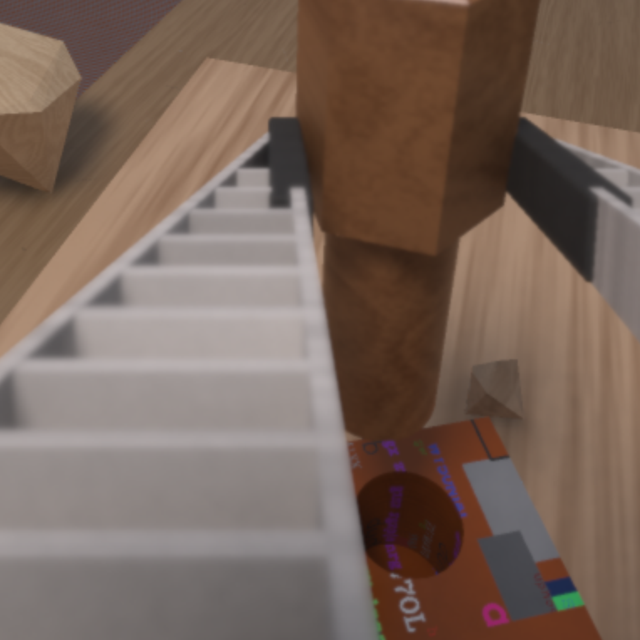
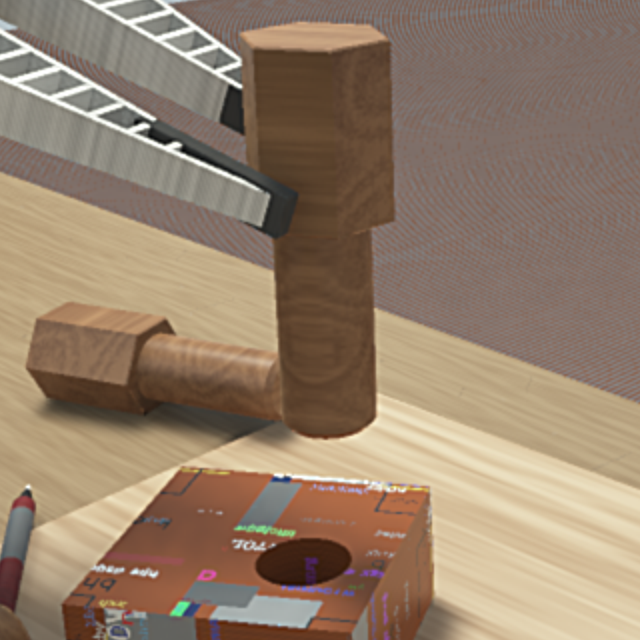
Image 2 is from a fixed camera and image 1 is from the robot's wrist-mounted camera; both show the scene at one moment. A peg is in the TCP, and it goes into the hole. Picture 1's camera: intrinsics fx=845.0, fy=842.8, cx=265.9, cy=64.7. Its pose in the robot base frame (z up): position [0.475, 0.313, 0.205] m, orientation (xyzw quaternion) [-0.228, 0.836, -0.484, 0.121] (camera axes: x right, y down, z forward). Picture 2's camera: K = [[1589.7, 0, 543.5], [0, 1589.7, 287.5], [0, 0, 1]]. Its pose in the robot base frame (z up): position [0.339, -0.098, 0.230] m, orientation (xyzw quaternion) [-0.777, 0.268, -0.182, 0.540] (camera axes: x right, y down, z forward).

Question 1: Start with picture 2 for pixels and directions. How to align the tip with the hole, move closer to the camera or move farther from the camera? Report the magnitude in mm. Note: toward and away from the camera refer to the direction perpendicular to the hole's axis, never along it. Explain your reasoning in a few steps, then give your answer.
Picture 2: tip at [330, 422], hole at [303, 561]
Picture 1: tip at [375, 396], hole at [407, 521]
Let g be the gap along the axis, d the offset away from picture 2's camera, and s the offset to the right in picture 2
s ≈ 8.4 mm
In picture 2 it looks 32.1 mm out along the axis: 0.87 g + 0.5 d - 0.01 s = 32.1
In picture 1 it looks 19.6 mm out along the axis: 0.54 g - 0.63 d + 0.55 s = 19.6
Solving: g = 33.9 mm, d = 5.3 mm
=> 5.3 mm closer
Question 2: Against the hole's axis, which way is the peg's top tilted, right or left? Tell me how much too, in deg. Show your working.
Tip at [330, 422]
50 mm back along its center line: [321, 223]
If it were straight, that would be at [318, 224]
The difference has a component of 3.6 px right
At about 4.41 px/mm, that's 3.6 / 4.41 = 0.8 mm
Its top leans asin(0.8 / 50) = 1° that way, so its tip points left
=> 1° right
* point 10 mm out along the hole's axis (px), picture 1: [412, 493]
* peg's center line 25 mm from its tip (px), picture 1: [384, 303]
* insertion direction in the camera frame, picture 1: [-0.02, 0.86, 0.50]
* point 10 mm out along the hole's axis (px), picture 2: [301, 525]
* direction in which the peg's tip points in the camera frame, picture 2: [-0.01, 0.94, 0.34]
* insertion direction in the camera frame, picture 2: [0.01, 0.94, 0.35]
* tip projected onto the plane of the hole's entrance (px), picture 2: [337, 547]
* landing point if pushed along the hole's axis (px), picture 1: [362, 502]
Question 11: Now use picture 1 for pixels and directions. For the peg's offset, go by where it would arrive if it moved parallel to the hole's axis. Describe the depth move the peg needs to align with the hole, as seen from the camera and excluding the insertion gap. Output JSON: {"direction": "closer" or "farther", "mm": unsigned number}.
{"direction": "closer", "mm": 1.9}
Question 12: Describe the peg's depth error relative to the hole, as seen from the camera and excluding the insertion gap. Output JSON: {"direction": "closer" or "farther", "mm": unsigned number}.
{"direction": "farther", "mm": 1.9}
